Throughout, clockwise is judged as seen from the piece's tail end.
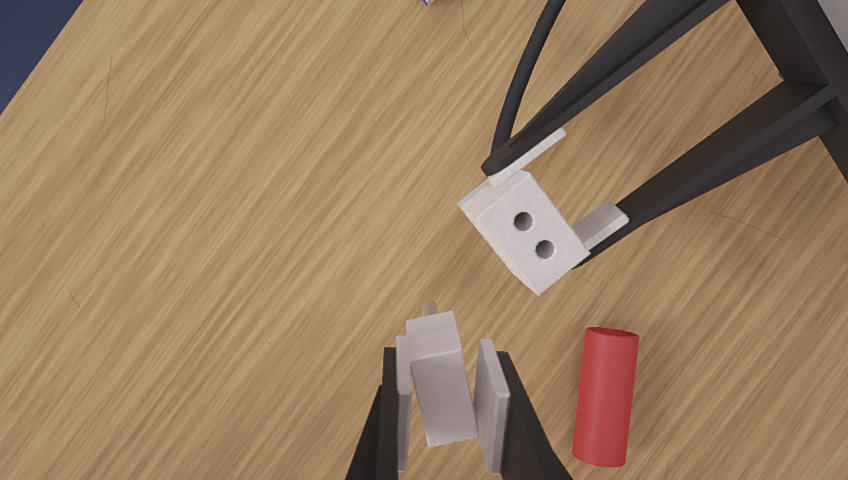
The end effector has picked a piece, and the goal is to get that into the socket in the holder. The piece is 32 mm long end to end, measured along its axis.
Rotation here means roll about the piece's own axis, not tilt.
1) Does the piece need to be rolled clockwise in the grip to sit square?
yes
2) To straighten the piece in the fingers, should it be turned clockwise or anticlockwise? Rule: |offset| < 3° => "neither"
clockwise
